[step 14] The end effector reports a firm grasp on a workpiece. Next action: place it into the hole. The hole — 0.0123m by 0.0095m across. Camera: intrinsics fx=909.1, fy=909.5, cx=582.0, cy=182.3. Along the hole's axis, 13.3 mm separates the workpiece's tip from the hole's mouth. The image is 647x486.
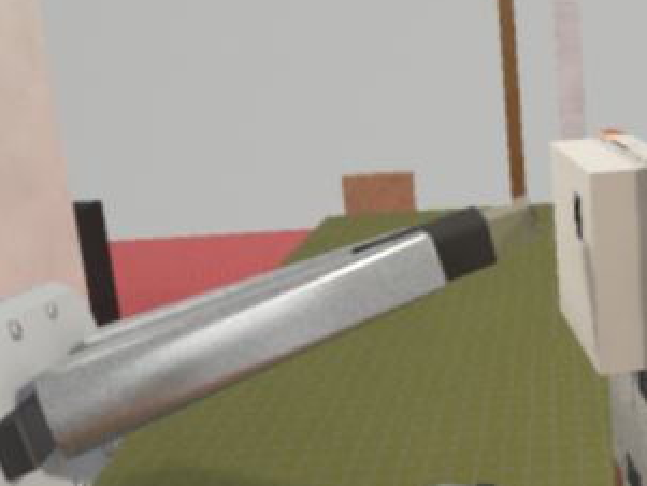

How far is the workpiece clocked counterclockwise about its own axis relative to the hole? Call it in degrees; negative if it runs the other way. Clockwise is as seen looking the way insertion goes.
-16
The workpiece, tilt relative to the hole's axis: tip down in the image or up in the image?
Up
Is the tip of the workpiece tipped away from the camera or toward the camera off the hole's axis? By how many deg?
Away, 6°
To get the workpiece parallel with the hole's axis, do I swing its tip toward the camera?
Yes
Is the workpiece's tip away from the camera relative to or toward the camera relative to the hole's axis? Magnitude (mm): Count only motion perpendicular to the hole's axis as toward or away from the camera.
Can't tell exactly from this view: somewhere between 8 mm toward and 6 mm away. I'd look again from closer, or from another side.
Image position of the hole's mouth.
(578, 216)
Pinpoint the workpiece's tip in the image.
(533, 215)
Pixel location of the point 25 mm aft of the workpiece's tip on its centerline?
(453, 245)
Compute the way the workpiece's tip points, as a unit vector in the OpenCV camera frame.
[0.90, -0.34, 0.29]
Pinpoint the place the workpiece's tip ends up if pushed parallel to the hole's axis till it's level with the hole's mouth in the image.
(577, 211)
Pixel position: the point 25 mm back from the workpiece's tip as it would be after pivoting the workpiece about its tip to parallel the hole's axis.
(448, 224)
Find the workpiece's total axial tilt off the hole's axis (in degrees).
16°
